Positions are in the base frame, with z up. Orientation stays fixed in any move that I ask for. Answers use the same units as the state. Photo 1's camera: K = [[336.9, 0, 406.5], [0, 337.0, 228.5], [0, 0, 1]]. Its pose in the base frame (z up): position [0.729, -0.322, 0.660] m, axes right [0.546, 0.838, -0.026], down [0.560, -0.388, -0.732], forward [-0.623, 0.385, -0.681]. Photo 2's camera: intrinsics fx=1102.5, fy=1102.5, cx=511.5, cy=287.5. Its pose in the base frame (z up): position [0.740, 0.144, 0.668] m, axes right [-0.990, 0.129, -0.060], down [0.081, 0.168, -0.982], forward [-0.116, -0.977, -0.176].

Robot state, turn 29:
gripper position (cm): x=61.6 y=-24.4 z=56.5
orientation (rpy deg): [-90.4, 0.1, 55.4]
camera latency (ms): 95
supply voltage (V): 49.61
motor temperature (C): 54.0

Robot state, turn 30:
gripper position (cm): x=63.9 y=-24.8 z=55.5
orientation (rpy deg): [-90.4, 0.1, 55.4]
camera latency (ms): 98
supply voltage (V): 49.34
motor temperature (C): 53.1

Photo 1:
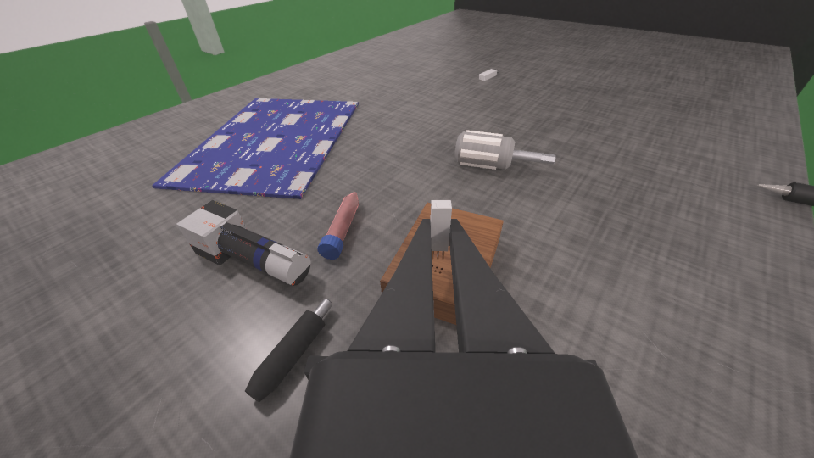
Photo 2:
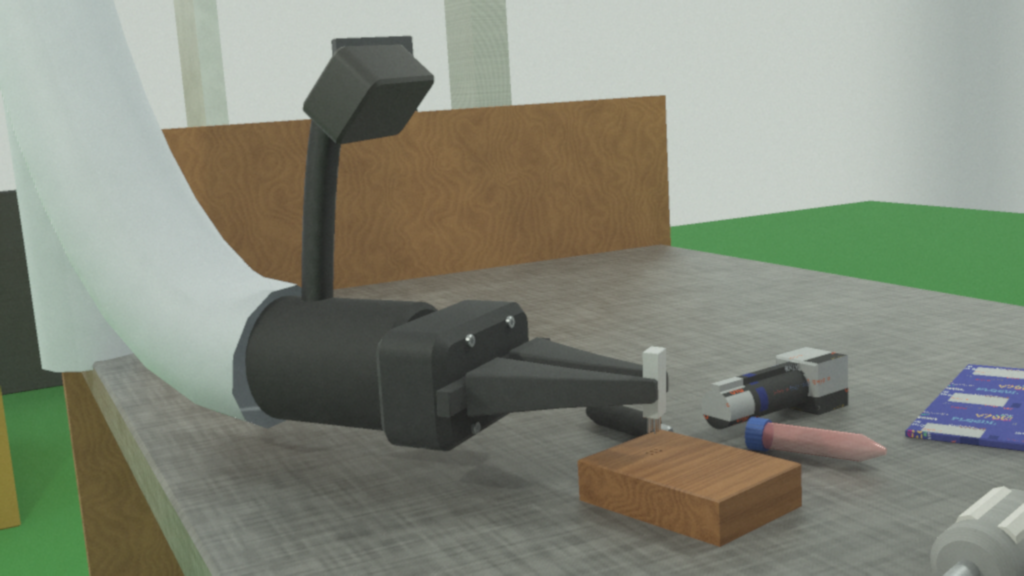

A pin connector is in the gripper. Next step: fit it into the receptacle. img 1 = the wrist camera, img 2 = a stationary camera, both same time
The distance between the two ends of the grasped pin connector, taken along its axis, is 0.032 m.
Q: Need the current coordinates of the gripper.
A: x=63.9 y=-24.8 z=55.5
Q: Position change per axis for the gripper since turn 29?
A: x=2.3 y=-0.4 z=-1.0
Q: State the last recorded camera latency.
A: 98 ms
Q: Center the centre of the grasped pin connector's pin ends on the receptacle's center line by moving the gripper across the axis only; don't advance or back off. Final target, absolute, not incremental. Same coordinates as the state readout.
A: x=63.9 y=-24.9 z=55.5
